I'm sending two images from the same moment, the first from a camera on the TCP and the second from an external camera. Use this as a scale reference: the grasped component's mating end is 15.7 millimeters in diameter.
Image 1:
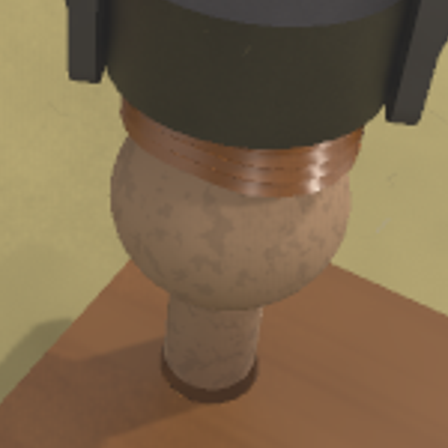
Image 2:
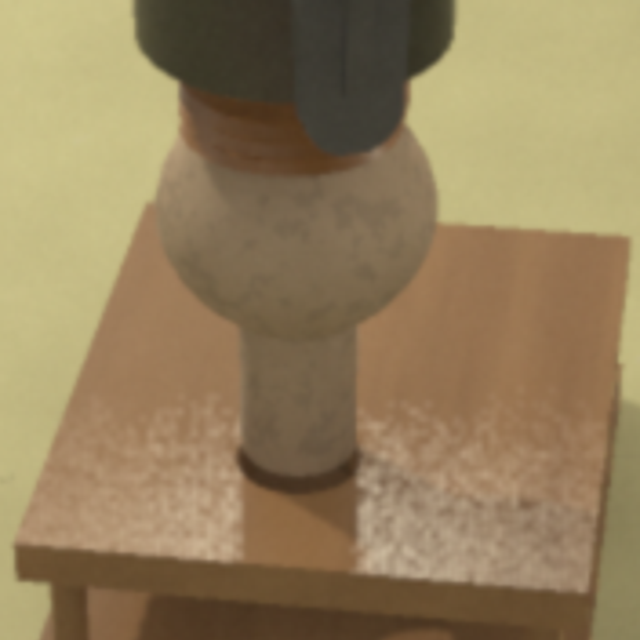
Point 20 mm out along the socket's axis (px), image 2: [297, 332]
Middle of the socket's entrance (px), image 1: [209, 362]
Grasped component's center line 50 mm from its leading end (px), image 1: [239, 126]
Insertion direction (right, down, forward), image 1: [-0.09, 0.80, 0.59]
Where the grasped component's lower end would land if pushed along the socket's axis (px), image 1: [208, 362]
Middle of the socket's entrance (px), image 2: [298, 457]
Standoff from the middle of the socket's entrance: 0.2 cm
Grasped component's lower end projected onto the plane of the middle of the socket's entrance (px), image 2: [299, 457]
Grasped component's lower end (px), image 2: [299, 443]
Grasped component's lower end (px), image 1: [209, 353]
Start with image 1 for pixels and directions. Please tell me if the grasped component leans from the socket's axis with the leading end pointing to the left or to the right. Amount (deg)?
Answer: 0°
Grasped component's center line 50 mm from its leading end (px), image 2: [295, 116]
